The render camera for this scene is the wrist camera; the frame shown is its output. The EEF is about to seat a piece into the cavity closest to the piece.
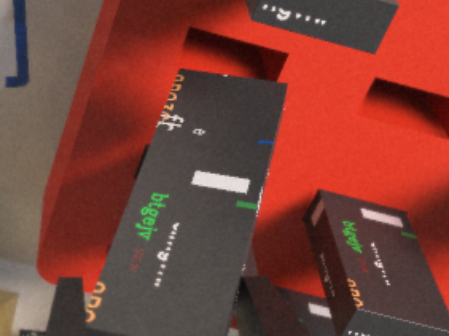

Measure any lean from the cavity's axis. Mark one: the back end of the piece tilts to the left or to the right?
left
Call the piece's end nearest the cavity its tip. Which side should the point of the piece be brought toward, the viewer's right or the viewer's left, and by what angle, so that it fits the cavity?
The viewer's left, 16.6°
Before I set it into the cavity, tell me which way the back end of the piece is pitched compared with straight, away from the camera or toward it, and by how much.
Away from the camera by 4.8°
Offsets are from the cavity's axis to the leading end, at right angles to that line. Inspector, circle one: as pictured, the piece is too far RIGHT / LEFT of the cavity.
Left
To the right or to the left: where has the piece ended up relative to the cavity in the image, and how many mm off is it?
To the left, 2 mm
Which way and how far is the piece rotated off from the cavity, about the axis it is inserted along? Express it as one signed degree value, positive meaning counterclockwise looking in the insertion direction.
+14.7°
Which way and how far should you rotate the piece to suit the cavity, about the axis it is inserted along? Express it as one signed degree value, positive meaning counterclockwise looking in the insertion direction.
-14.7°
